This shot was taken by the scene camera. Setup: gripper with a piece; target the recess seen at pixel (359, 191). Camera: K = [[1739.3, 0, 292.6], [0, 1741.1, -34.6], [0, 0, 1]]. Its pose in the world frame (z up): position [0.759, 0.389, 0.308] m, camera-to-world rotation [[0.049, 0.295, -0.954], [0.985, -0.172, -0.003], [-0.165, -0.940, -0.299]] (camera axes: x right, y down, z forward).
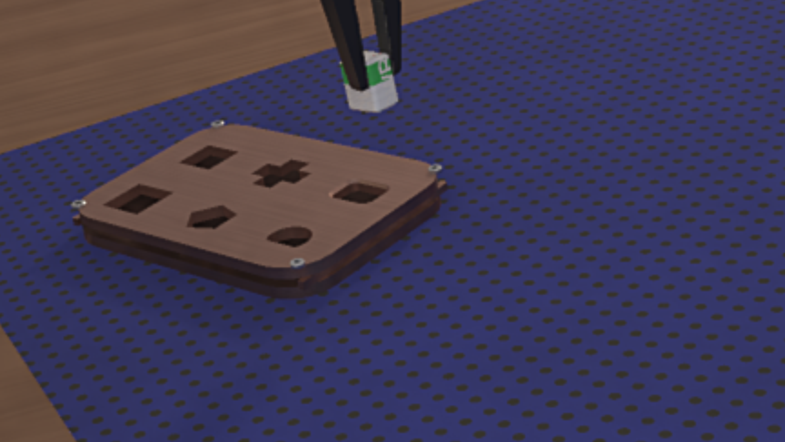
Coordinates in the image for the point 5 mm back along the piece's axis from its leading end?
(371,94)
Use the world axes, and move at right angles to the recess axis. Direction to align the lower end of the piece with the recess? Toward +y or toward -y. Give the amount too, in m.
0.0110 m -y
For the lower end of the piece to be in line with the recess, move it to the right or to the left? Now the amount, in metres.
0.0113 m left
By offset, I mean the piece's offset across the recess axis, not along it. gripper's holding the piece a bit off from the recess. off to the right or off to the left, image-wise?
to the right
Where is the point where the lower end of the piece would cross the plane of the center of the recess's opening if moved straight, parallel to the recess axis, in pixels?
(389,198)
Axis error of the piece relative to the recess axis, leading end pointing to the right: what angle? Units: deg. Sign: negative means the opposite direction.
3
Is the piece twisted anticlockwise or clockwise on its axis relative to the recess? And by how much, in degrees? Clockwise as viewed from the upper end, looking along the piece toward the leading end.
6° clockwise
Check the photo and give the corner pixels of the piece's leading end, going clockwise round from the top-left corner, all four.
(351,109), (371,100), (397,103), (378,113)
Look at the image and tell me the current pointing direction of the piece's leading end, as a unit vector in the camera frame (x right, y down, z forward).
[0.22, 0.95, 0.21]
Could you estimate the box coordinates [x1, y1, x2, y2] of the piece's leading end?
[351, 100, 397, 113]
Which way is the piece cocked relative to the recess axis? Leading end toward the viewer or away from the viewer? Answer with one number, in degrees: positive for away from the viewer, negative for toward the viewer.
-5
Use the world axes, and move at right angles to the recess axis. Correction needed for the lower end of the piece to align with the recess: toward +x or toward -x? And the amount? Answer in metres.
0.0118 m -x
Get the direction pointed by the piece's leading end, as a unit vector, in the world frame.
[0.09, 0.05, -0.99]
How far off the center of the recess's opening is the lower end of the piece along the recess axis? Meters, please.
0.0394 m
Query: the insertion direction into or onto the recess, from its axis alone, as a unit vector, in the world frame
[0.00, 0.00, -1.00]
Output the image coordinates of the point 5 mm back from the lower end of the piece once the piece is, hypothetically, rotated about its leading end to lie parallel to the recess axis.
(372,94)
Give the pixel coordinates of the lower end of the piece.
(374,106)
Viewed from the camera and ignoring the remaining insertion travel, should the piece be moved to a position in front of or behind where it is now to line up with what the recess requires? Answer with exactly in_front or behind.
behind
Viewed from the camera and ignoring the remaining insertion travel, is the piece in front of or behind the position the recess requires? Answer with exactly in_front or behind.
in_front
